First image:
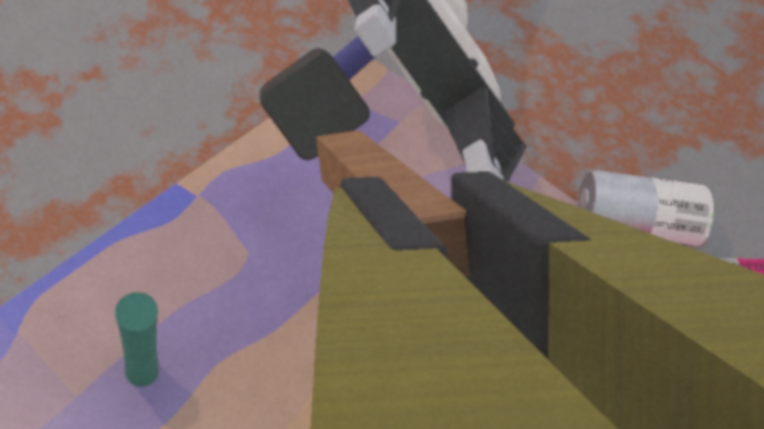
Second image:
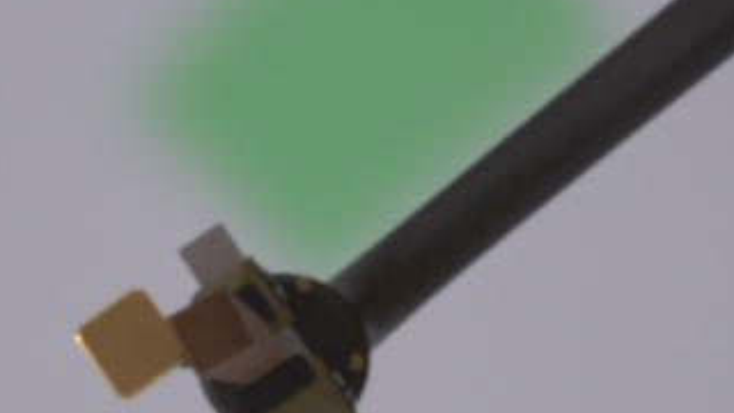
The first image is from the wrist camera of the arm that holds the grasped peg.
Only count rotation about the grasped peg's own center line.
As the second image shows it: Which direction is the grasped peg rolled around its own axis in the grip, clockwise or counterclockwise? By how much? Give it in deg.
5.2 degrees clockwise
